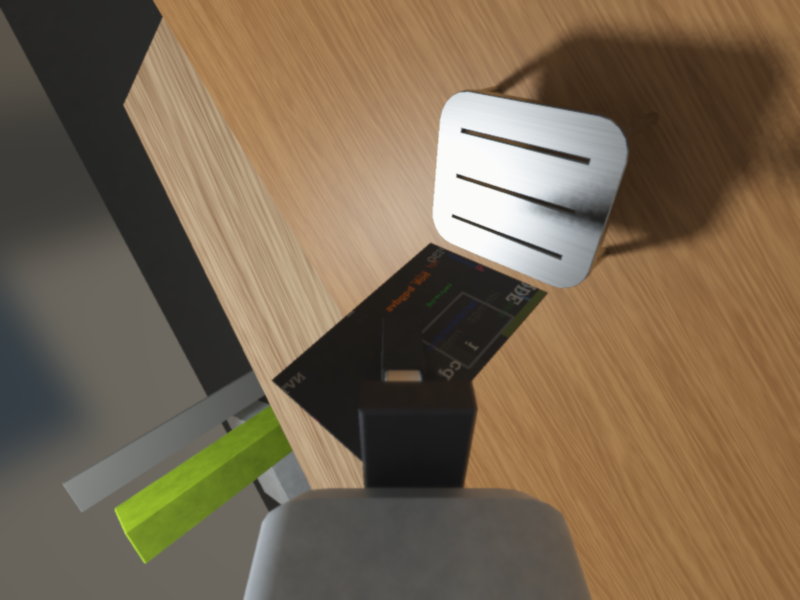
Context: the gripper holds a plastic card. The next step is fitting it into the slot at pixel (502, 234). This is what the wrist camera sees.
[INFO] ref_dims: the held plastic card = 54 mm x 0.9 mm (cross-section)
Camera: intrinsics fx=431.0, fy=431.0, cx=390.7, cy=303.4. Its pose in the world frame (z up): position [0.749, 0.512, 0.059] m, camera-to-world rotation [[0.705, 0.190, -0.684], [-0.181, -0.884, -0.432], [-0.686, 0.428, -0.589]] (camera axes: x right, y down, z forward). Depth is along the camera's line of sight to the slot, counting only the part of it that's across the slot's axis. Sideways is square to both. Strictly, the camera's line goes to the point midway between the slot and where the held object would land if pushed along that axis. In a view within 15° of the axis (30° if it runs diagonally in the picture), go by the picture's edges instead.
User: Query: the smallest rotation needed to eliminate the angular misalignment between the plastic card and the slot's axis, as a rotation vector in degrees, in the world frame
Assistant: [-14, 4, 0]
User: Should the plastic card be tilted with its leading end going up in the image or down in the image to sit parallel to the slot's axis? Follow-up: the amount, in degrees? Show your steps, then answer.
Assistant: Leading end at (484, 265)
50 mm back along its center line: (399, 349)
If it were straight, that would be at (397, 323)
The difference has a component of 23.4 px down in the image
At about 3.01 px/mm, that's 23.4 / 3.01 = 7.8 mm
Its tail end leans asin(7.8 / 50) = 9° that way, so its leading end points up in the image
Answer: down, 9°
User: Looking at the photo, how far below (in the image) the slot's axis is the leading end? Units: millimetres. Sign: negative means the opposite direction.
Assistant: 6.6
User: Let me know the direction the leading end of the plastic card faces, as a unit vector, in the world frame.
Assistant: [0.07, 0.23, -0.97]
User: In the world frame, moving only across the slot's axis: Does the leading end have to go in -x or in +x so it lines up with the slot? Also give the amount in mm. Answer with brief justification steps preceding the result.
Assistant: Move down in the image ≈ -6.6 mm, along [0.56, -0.83, 0.00]
Move away from the camera ≈ 5.3 mm, along [-0.83, -0.56, 0.00]
x: -6.6 × 0.56 + 5.3 × -0.83 = -8.1 mm
Answer: -x, 8.1 mm
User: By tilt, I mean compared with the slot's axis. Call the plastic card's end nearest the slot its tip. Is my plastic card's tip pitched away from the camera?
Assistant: No.
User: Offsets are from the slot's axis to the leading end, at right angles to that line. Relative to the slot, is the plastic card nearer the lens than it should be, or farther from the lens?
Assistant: Nearer
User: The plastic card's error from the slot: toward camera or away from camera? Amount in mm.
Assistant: Toward camera, 5.3 mm.
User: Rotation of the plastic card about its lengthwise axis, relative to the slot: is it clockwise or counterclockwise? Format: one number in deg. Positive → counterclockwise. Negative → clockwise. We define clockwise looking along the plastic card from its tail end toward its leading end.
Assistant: 1
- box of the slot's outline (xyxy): [453, 215, 558, 257]
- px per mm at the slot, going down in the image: 2.3
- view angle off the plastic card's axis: 53°
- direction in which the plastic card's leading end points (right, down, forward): [0.67, -0.61, 0.42]
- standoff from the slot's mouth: 26.9 mm
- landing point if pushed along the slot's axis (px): (519, 242)
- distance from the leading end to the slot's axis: 8.5 mm
